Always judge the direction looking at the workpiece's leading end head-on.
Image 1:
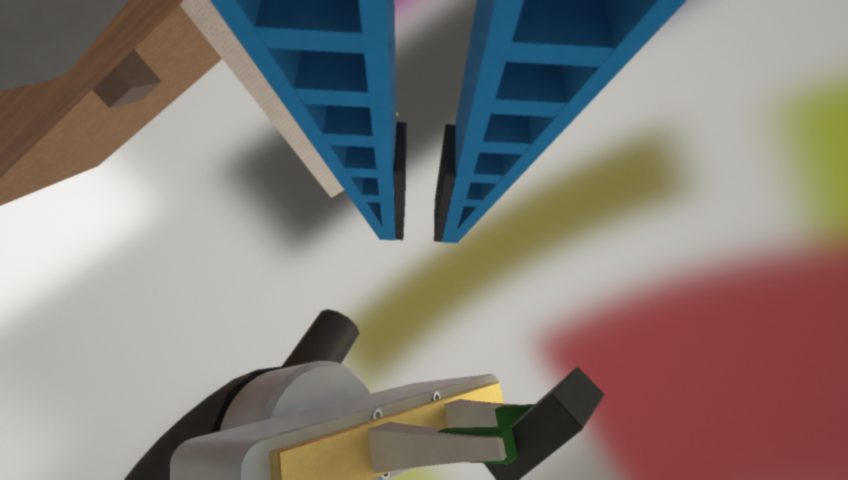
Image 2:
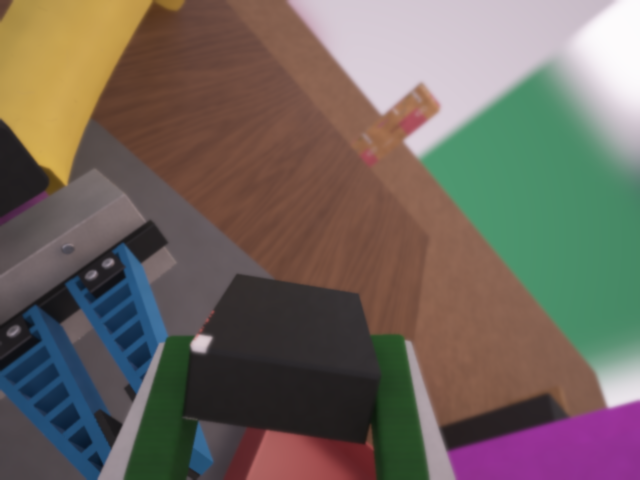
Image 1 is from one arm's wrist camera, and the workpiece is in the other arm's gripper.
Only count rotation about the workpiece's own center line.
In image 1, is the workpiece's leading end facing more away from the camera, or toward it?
toward
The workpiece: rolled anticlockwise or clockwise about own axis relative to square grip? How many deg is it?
10° anticlockwise
